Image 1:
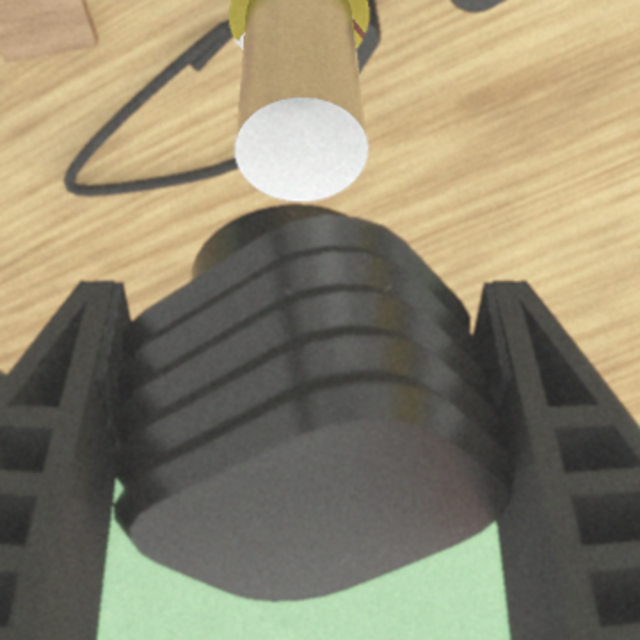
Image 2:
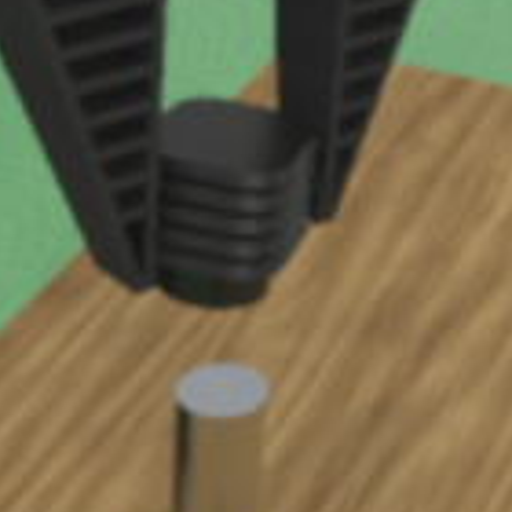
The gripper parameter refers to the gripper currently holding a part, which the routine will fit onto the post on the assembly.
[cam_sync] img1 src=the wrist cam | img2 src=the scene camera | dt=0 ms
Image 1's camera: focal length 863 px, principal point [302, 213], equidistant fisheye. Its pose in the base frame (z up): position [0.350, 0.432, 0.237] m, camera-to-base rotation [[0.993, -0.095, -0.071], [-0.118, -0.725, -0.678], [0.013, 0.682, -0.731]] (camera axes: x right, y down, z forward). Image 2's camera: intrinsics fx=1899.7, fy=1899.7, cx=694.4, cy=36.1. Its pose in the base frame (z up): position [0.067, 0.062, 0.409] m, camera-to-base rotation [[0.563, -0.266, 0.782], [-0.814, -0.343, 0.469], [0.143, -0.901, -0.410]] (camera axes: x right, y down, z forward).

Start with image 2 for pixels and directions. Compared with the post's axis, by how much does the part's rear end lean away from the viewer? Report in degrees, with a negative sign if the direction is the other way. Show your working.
If it were straight, the part would be seen about 57° from end-on
It's seen about 62° from end-on
Its rear end leans 62 - 57 = 5° away from the viewer, so its leading end points toward the viewer
Final answer: 5

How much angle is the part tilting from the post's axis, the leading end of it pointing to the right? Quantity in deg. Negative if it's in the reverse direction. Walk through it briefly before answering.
Leading end at [212, 282]
30 mm back along its center line: [227, 168]
If it were straight, that would be at [217, 172]
The difference has a component of 9.1 px to the right
At about 4.47 px/mm, that's 9.1 / 4.47 = 2.0 mm
Its rear end leans asin(2.0 / 30) = 4° that way, so its leading end points to the left
Final answer: -4

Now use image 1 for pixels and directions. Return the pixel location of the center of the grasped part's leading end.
[287, 275]

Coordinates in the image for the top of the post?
[301, 151]

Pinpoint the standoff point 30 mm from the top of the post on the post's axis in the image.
[304, 286]

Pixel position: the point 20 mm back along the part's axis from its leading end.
[303, 392]

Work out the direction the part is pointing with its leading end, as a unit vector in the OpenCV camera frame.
[-0.11, -0.66, 0.74]

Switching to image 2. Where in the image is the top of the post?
[222, 389]

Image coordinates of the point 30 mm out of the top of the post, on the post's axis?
[227, 285]

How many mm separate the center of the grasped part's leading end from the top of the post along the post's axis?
30.1 mm

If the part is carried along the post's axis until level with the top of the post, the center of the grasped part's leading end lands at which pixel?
[207, 388]

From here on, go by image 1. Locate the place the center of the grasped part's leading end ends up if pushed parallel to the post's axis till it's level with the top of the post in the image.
[287, 139]

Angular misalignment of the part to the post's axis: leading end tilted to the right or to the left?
left

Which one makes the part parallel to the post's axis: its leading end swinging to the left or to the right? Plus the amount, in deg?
right, 6°
